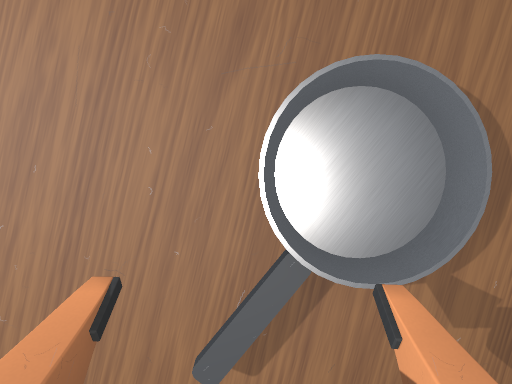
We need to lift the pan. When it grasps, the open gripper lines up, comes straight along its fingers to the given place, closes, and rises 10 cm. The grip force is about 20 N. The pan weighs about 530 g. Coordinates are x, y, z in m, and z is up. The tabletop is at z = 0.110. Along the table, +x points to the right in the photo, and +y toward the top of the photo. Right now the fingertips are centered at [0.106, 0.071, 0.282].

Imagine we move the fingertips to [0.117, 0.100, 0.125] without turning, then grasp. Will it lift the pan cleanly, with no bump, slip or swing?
No.
